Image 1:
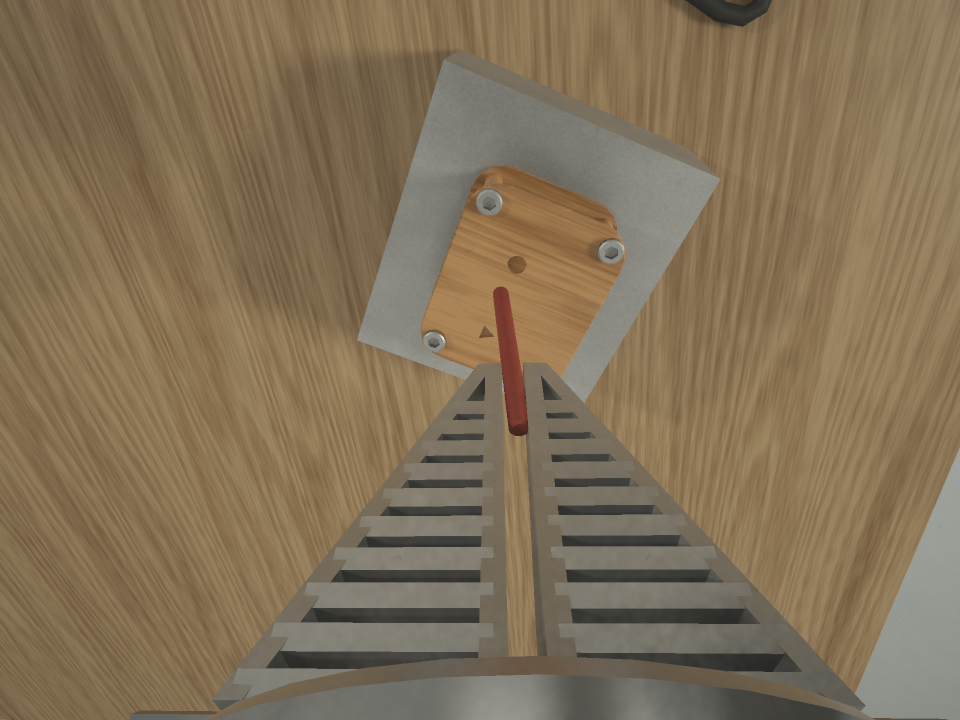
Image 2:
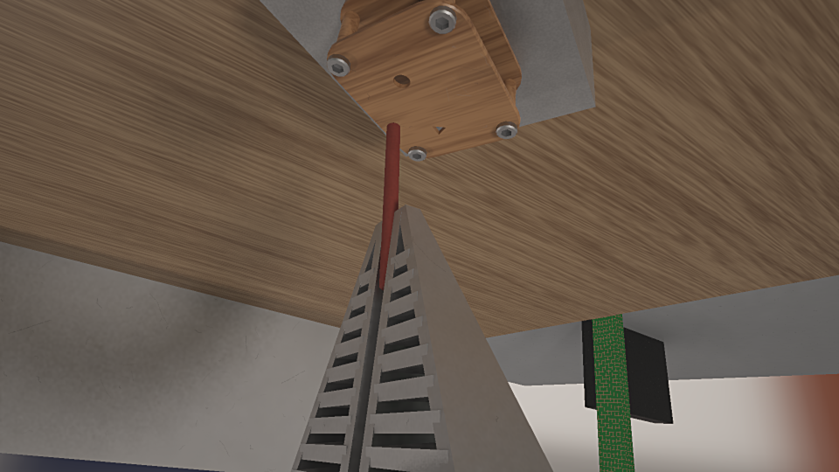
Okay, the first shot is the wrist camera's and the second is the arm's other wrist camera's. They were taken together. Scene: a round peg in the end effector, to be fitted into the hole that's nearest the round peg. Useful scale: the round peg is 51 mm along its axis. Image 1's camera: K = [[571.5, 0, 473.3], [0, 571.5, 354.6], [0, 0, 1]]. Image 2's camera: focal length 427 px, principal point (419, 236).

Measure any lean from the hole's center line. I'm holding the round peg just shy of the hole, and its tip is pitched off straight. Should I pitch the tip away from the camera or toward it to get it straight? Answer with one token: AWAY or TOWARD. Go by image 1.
AWAY
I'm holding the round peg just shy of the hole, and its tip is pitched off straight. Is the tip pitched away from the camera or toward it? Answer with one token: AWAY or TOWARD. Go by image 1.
TOWARD
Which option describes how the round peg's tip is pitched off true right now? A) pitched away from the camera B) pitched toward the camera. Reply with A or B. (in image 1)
B
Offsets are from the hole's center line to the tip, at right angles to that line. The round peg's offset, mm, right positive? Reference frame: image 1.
-3.5 mm
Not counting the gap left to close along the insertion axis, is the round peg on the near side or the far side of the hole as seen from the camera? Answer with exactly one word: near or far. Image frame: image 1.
far
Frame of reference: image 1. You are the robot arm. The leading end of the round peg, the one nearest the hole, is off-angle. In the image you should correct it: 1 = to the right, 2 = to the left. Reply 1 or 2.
1
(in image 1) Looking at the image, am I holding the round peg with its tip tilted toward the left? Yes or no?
Yes
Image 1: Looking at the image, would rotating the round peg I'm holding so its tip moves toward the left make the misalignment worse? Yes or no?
Yes
